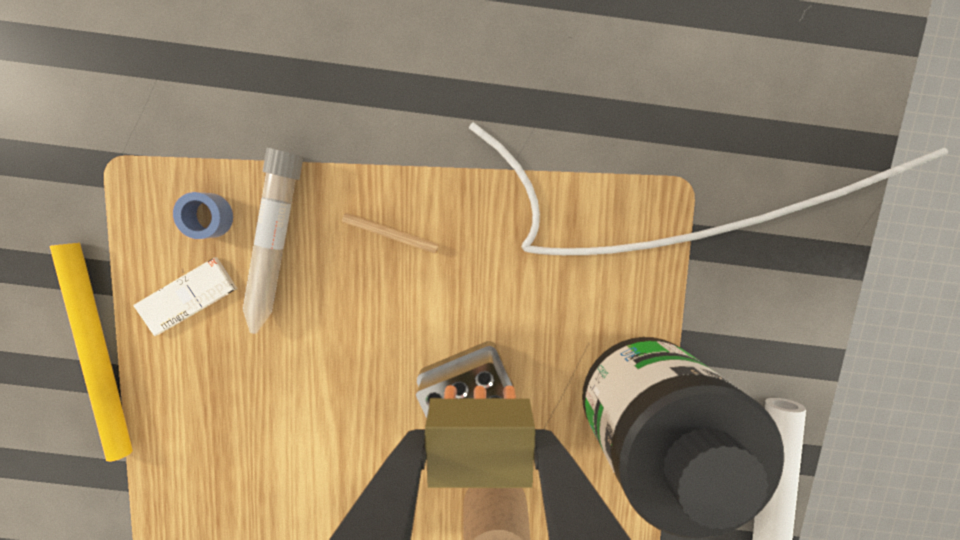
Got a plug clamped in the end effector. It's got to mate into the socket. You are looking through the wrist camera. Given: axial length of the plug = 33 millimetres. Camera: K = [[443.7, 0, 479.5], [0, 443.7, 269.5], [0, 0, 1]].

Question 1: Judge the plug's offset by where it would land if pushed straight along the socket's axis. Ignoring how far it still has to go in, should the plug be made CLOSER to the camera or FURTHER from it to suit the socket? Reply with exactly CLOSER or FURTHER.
FURTHER
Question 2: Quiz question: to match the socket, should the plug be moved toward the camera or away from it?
Away from it
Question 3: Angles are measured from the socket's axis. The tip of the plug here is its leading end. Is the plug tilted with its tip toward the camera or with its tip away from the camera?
It's tilted 9° with its tip toward the camera.
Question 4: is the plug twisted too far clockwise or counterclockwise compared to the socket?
clockwise
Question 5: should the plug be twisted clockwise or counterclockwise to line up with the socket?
counterclockwise
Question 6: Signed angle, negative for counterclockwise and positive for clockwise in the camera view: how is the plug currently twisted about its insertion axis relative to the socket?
23°
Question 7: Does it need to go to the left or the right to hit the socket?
left
